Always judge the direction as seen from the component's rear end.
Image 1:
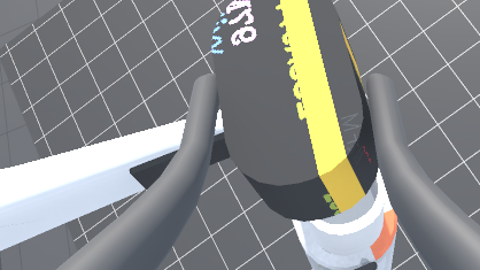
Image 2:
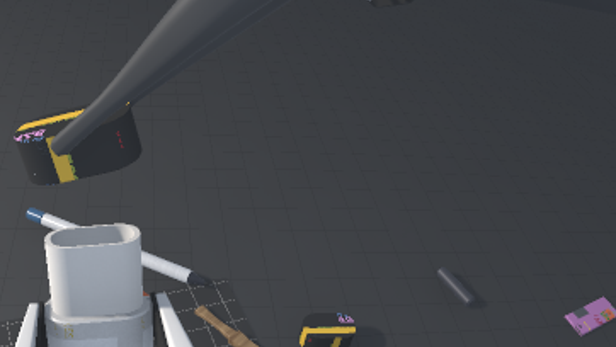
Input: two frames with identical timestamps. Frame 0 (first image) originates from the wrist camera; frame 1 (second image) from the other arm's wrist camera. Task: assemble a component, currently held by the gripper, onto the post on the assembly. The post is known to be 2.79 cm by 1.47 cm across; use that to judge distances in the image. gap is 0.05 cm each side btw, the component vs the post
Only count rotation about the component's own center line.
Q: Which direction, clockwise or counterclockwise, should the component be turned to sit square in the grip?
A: clockwise
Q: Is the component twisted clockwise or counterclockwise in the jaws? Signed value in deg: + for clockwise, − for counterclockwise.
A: -11
